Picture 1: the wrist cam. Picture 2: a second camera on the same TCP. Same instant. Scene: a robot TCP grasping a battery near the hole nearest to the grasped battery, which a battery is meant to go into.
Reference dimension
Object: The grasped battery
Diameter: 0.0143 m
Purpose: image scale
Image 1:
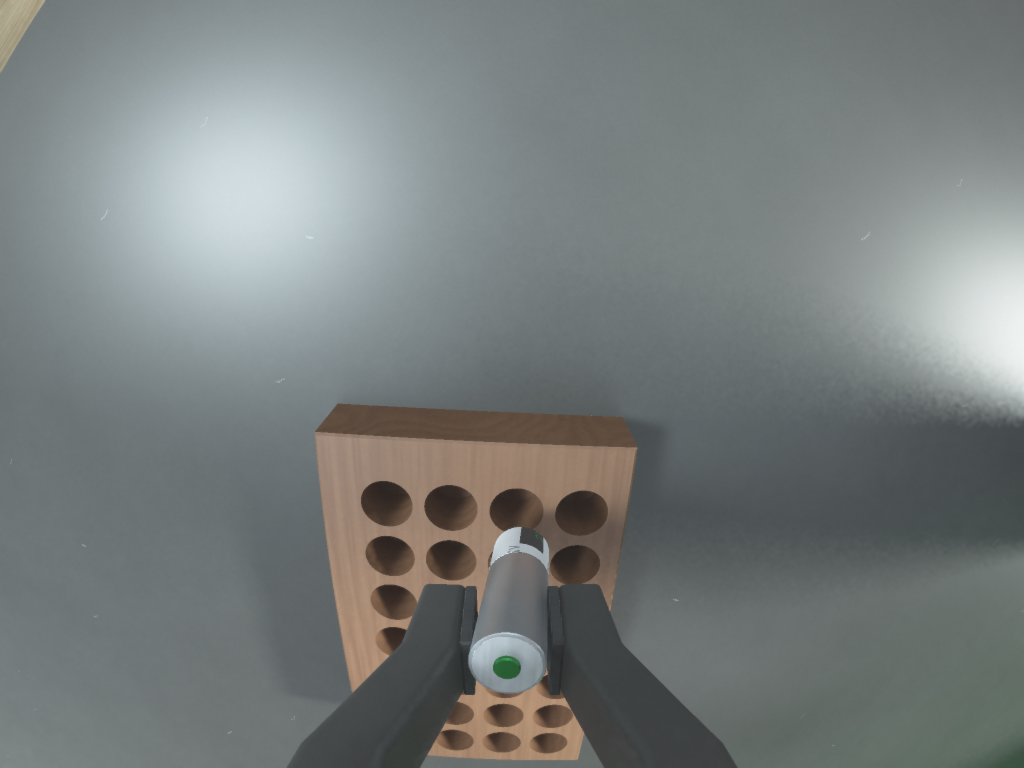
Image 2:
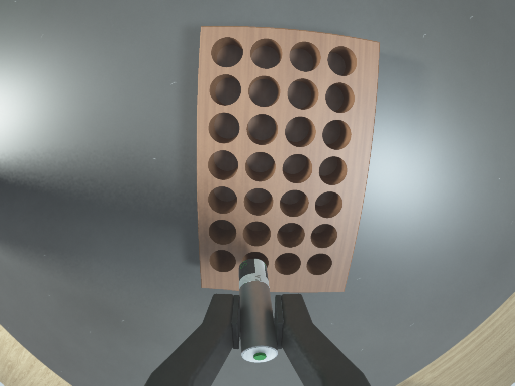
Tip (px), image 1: (521, 551)
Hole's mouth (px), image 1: (516, 511)
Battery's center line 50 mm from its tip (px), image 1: (507, 665)
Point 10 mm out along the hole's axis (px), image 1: (516, 531)
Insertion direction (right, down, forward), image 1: [0.00, -0.31, 0.95]
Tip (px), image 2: (252, 268)
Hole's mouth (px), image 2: (255, 263)
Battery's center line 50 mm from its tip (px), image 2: (259, 355)
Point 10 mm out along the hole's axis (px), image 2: (255, 273)
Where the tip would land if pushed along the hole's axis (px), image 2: (252, 256)
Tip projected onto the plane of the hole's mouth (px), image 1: (520, 525)
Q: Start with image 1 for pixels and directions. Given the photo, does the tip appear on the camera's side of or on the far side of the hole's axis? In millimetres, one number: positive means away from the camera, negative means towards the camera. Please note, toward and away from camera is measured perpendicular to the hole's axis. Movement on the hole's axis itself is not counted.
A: 4.7
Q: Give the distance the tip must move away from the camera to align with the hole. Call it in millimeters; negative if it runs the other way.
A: -4.7
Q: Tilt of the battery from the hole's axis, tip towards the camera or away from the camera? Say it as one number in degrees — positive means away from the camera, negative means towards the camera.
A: 10
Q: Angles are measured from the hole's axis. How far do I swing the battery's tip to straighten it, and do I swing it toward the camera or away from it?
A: 10°, toward the camera
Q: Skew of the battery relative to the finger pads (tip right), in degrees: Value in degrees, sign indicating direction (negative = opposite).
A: 4
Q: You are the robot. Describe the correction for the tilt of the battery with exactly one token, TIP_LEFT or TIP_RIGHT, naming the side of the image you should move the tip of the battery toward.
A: TIP_LEFT
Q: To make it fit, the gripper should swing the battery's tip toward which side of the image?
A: Left
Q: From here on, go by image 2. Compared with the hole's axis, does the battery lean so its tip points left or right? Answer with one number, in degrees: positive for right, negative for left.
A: -4
